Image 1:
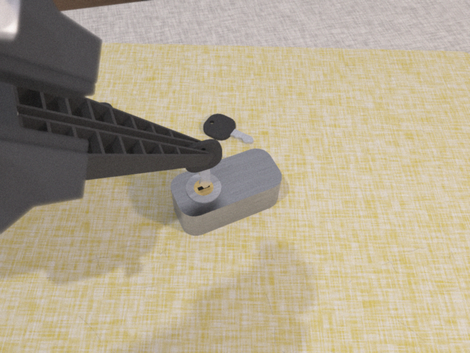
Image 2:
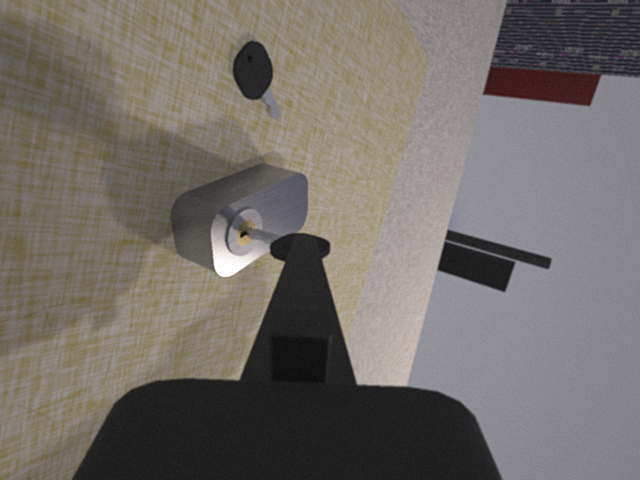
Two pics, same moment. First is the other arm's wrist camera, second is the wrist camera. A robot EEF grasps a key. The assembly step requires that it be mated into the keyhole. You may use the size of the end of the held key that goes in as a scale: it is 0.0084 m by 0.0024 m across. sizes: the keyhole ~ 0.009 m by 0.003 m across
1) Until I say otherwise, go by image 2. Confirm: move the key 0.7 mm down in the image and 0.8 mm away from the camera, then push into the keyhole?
No. That move goes the wrong way. Swing the key's tail end 2° down in the image, pivoting on its tip. Twist it 3° counterclockwise, as seen from its tail end. Move the key 0.7 mm down in the image and 0.8 mm toward the camera. Then slide it straight in.
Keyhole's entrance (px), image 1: x=203, y=187
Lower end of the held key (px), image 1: x=205, y=186
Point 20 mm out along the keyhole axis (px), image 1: x=202, y=171
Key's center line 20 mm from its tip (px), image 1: x=203, y=169
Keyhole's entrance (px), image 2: x=246, y=232
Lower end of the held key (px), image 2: x=247, y=232
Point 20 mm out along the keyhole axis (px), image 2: x=276, y=243
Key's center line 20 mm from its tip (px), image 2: x=277, y=241
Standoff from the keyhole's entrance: 0.2 mm
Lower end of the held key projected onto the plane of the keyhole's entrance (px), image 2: x=247, y=231
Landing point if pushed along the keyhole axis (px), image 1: x=205, y=186
